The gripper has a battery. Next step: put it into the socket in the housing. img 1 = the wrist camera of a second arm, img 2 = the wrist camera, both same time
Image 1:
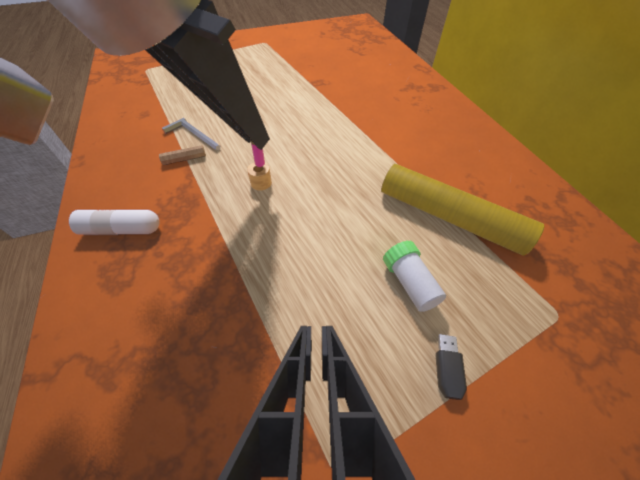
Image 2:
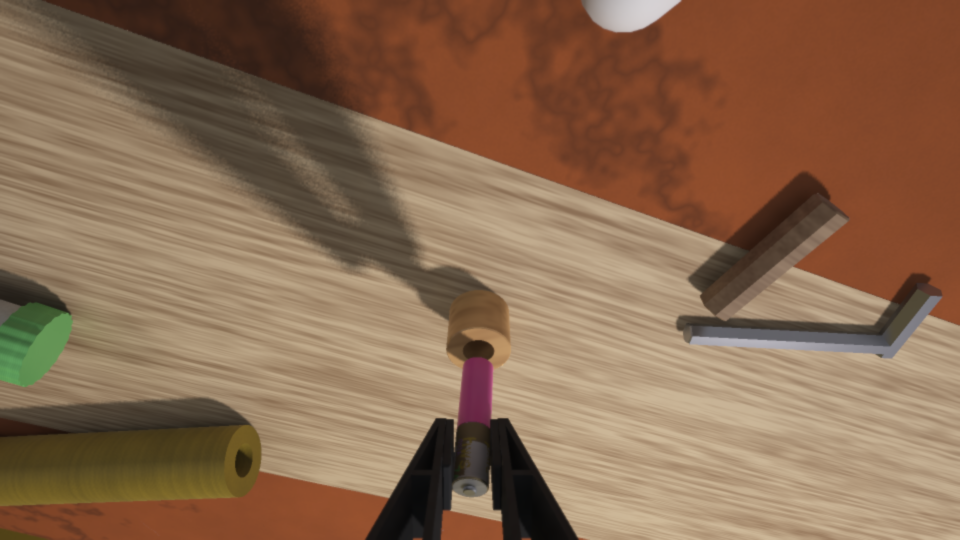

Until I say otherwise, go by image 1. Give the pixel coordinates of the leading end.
(259, 163)
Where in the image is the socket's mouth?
(258, 168)
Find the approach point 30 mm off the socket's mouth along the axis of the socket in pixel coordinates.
(253, 143)
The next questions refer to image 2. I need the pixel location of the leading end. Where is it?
(478, 366)
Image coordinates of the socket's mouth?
(478, 351)
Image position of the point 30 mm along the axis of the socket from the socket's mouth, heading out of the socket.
(476, 424)
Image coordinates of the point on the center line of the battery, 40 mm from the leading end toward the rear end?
(470, 474)
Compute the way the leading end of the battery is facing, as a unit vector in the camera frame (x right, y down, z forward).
[0.06, -0.61, 0.79]
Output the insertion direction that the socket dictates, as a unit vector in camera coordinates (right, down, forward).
[0.03, -0.61, 0.79]
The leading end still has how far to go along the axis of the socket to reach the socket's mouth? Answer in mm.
4 mm
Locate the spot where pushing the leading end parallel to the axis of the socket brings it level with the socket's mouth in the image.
(478, 357)
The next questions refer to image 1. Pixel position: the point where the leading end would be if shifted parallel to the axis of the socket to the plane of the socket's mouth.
(260, 166)
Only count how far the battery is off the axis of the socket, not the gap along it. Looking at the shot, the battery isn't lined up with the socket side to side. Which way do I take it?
Left
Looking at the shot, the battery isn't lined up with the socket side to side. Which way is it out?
Right
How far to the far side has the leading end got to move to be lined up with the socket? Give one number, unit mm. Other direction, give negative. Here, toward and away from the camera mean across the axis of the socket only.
-2
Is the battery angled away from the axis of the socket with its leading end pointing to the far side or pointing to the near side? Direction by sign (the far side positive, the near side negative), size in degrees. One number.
2
